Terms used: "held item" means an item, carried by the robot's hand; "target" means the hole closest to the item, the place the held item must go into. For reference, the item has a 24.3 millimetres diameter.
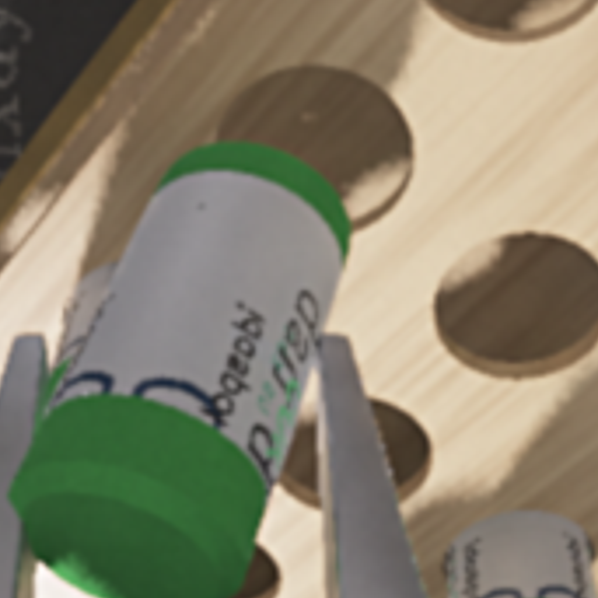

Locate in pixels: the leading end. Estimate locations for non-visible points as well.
(257, 211)
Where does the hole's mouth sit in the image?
(314, 155)
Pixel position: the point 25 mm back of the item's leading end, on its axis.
(197, 360)
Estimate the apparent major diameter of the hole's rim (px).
201
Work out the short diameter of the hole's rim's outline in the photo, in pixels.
174
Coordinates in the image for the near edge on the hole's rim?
(323, 65)
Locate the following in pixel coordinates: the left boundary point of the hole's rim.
(214, 146)
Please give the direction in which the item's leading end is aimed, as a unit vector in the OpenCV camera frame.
[0.29, -0.72, 0.63]
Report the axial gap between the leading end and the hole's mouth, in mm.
10.3
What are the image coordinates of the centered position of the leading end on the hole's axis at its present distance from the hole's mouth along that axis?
(312, 197)
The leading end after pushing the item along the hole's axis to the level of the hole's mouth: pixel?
(263, 169)
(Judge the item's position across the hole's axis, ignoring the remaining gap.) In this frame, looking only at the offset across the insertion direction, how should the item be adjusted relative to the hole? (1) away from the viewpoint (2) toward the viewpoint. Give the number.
2
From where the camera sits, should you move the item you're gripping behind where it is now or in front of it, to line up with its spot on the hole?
In front
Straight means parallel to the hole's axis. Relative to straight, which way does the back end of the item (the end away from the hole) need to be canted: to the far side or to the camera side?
Camera side
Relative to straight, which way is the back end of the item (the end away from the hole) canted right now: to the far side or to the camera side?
Far side
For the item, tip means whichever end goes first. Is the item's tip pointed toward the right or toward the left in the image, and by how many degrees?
Toward the right, 11°
